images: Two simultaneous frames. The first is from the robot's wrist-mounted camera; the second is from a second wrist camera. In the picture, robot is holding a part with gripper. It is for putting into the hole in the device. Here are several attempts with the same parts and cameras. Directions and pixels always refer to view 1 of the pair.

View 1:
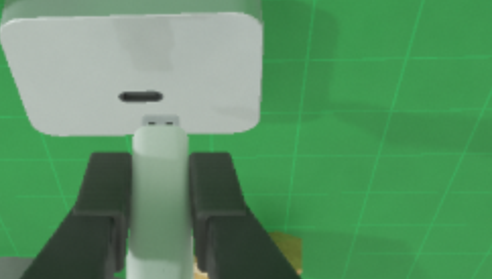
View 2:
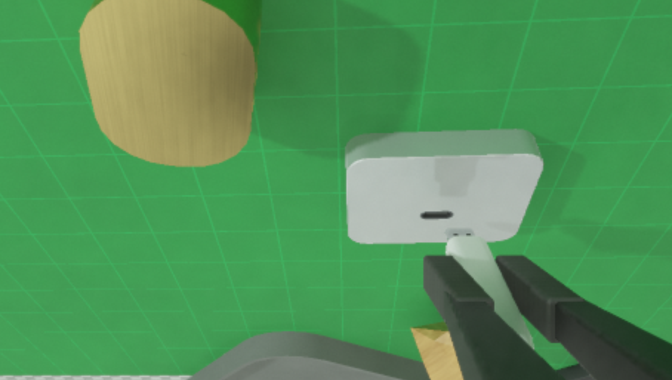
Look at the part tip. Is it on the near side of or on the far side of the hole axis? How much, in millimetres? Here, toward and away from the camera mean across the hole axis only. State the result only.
Near side, 4.1 mm
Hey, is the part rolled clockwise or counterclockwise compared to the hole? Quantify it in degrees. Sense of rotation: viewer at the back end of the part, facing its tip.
Clockwise, 4°
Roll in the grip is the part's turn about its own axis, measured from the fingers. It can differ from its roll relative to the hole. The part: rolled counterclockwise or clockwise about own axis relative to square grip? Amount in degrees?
0°
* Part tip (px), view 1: (160, 118)

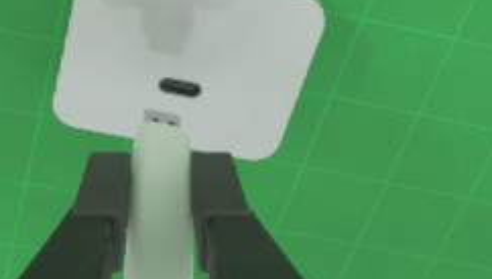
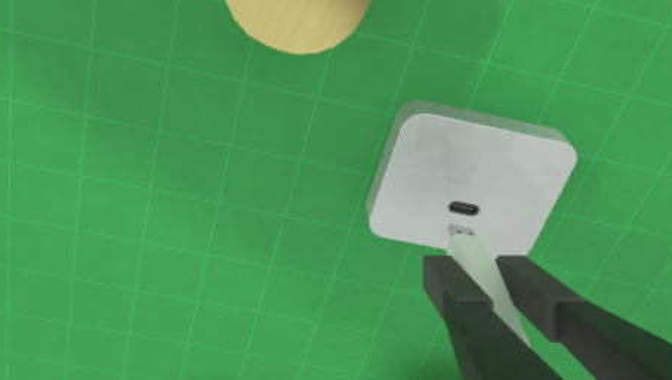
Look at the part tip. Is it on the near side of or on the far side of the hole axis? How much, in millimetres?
Near side, 0.8 mm
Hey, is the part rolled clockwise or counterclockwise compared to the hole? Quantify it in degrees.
Clockwise, 2°
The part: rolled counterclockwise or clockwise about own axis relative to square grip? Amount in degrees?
Clockwise, 15°
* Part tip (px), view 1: (162, 115)

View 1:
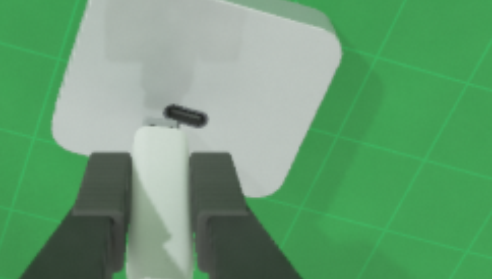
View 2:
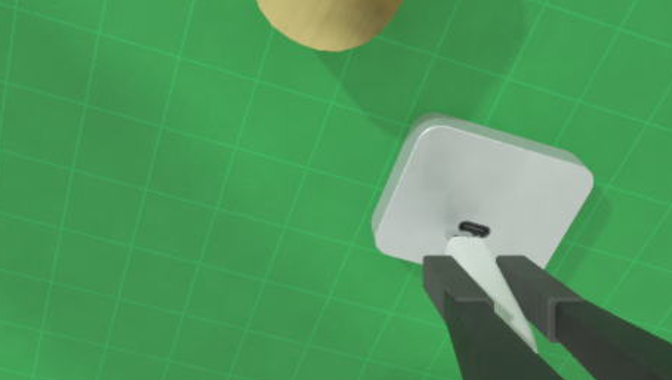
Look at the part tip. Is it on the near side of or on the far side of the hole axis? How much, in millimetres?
Near side, 0.4 mm
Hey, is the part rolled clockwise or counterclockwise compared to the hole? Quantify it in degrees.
Counterclockwise, 11°
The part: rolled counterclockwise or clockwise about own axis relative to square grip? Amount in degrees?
Clockwise, 7°
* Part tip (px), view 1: (160, 122)

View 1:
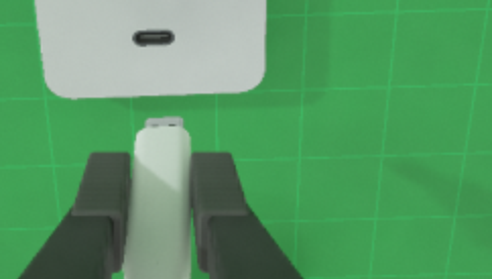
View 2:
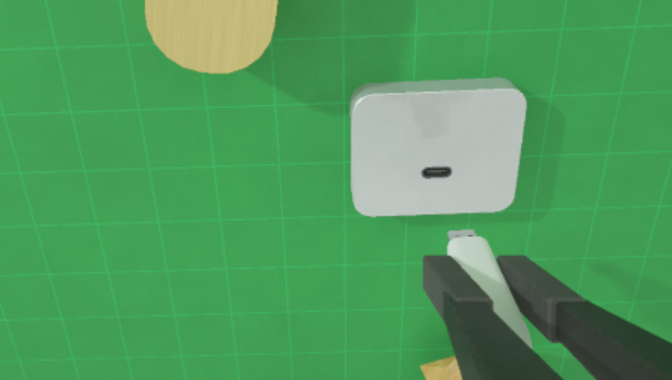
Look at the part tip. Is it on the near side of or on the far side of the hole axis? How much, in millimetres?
Far side, 6.5 mm
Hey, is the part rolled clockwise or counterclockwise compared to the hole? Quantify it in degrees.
Counterclockwise, 3°
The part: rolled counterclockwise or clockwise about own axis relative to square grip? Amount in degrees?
Counterclockwise, 5°
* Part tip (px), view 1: (164, 121)

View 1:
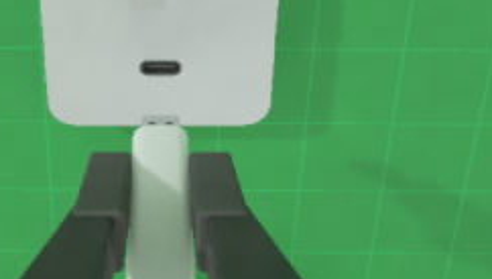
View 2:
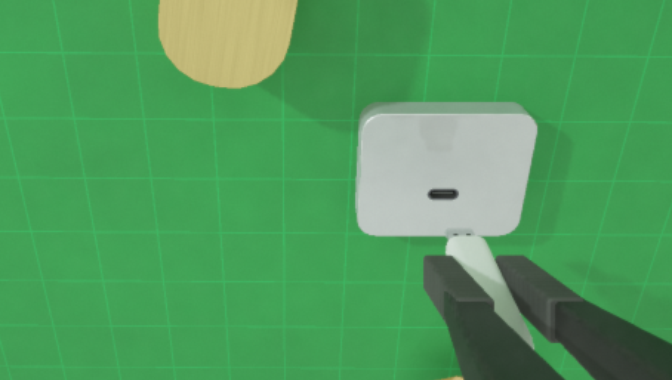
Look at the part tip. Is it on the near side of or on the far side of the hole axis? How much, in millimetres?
0.0 mm
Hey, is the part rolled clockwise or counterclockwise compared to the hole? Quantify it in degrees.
0°
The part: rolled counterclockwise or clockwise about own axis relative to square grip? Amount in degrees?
0°
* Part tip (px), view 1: (160, 118)

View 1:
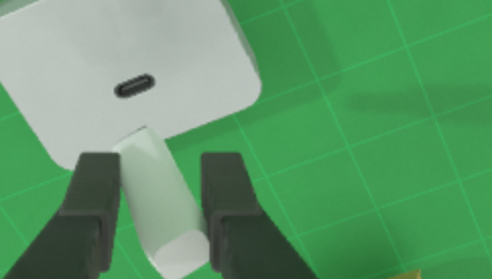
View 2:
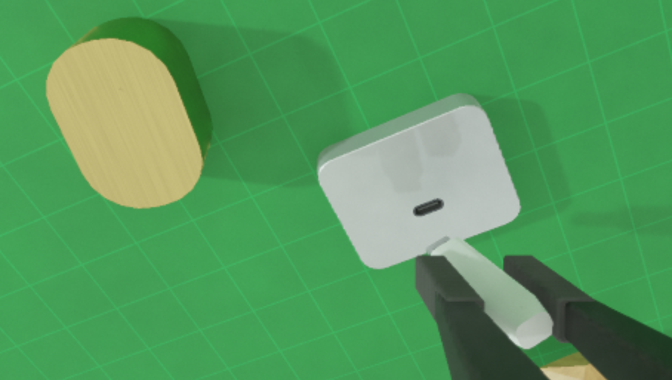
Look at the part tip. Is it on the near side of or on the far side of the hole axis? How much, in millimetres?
Far side, 3.4 mm
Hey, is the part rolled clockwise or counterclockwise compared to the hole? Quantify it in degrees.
Clockwise, 1°
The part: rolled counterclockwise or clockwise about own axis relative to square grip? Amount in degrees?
Counterclockwise, 27°
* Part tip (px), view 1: (132, 137)
